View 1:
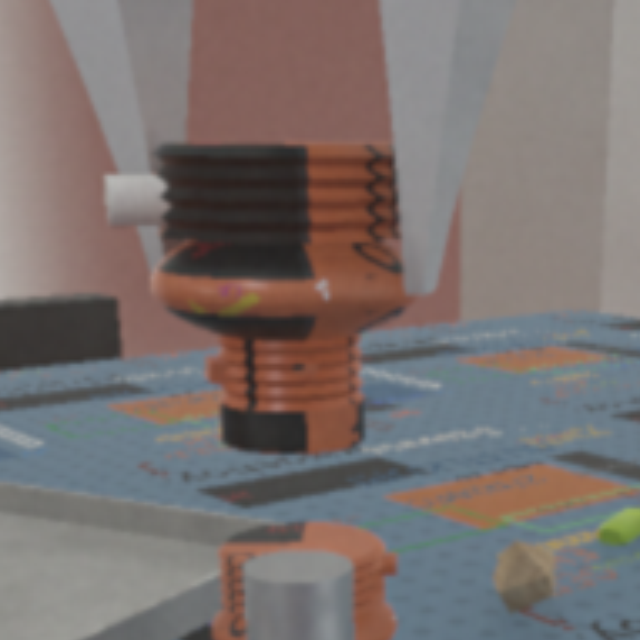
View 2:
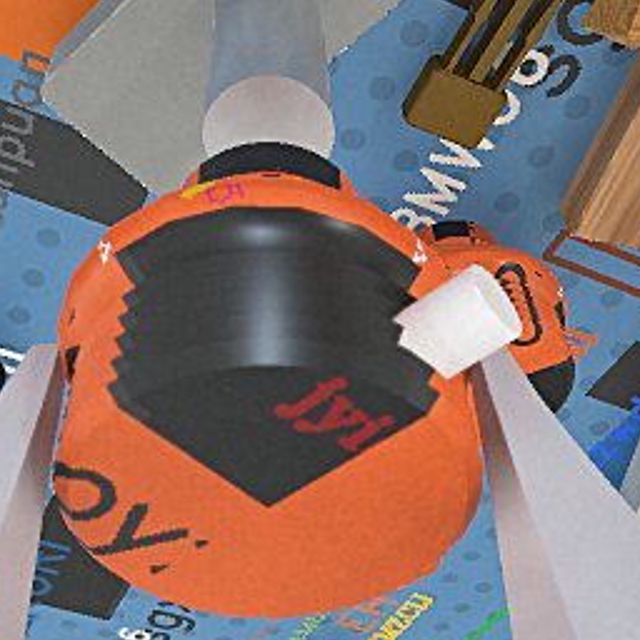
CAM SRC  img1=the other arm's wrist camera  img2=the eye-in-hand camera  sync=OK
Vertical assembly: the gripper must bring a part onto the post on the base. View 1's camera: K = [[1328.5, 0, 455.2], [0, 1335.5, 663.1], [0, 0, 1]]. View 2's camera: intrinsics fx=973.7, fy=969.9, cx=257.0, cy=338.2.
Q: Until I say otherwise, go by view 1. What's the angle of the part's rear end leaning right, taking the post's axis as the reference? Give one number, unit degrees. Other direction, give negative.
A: 0

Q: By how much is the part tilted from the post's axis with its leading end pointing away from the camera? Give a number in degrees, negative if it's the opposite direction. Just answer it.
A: 0

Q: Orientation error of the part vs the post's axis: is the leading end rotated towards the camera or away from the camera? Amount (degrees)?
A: 0°

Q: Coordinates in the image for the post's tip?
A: (298, 566)

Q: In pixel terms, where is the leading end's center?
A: (293, 439)

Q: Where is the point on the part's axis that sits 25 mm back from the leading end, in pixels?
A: (288, 309)

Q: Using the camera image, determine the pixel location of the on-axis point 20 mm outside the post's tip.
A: (294, 470)

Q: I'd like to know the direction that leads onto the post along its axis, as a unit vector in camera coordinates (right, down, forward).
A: [-0.01, 0.93, 0.37]

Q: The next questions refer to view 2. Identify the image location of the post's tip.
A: (268, 136)

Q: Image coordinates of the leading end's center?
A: (267, 223)

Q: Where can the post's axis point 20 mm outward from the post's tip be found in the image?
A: (268, 200)

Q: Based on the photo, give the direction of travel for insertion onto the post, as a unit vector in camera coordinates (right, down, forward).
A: [0.01, -0.67, 0.75]

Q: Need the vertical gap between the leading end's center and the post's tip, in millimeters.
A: 26.4

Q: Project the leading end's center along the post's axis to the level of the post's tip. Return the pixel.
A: (266, 135)

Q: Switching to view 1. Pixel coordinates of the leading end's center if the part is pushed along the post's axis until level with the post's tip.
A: (298, 566)

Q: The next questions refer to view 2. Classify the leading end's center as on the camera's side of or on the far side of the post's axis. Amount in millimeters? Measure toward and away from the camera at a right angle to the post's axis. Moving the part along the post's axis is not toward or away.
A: 0.2 mm to the camera's side
